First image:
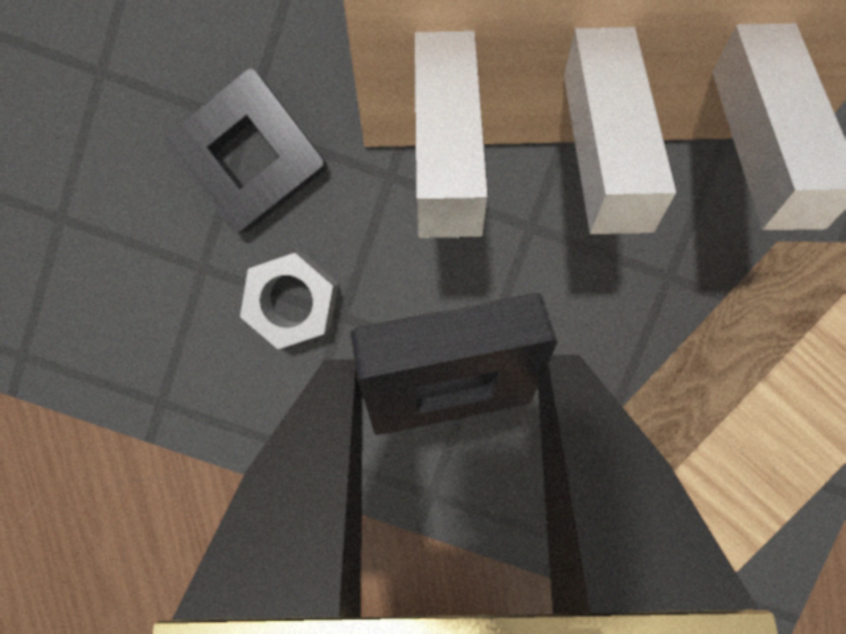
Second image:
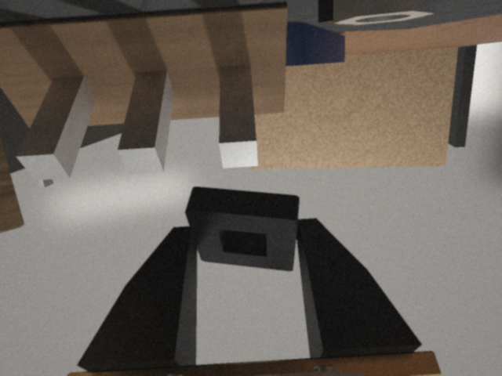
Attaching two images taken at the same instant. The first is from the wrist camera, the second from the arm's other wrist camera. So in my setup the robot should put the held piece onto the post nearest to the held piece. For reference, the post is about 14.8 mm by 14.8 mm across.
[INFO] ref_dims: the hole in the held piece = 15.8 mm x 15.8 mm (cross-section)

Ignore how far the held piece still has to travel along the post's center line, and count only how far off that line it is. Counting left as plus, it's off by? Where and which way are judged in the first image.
2.3 mm

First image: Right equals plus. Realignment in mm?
2.3 mm

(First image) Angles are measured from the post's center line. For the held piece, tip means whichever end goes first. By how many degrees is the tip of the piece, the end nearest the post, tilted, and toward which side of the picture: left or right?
11° to the left

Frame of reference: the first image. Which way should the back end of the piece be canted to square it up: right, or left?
It should be canted left.

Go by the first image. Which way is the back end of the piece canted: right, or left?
It's canted right.
